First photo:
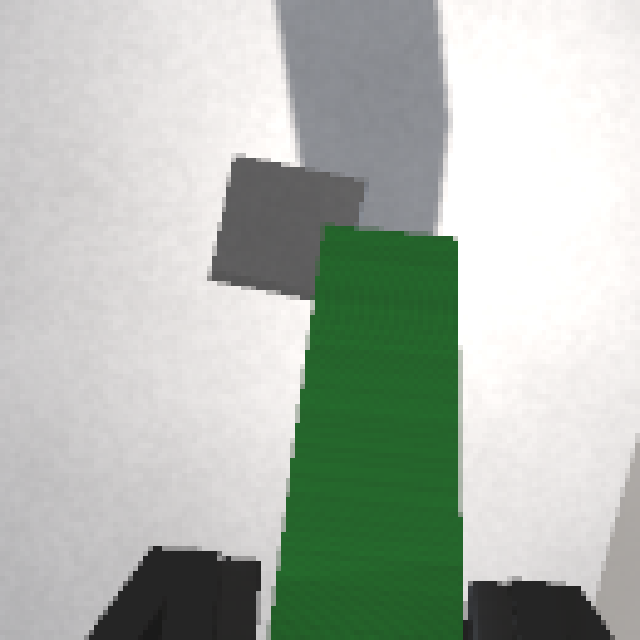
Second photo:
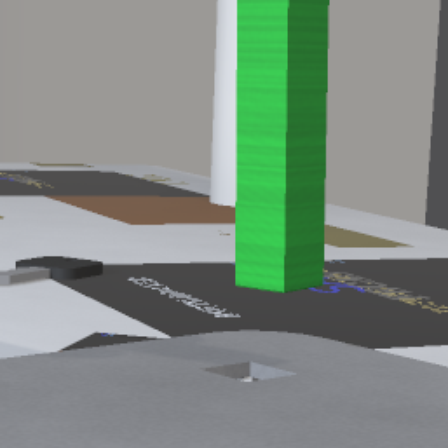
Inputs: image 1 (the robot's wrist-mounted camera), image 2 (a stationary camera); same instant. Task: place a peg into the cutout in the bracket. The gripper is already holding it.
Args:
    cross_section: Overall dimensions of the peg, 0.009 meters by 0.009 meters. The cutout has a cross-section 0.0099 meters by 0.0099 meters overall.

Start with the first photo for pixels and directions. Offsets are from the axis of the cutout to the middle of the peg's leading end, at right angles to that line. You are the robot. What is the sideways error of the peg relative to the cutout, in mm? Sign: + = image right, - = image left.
+6.8 mm
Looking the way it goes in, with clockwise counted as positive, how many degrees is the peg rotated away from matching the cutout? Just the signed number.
-6.7
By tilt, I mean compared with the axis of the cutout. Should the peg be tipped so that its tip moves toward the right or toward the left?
Its tip should move toward the left.
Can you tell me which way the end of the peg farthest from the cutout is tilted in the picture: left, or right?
Left
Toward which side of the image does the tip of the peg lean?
Right
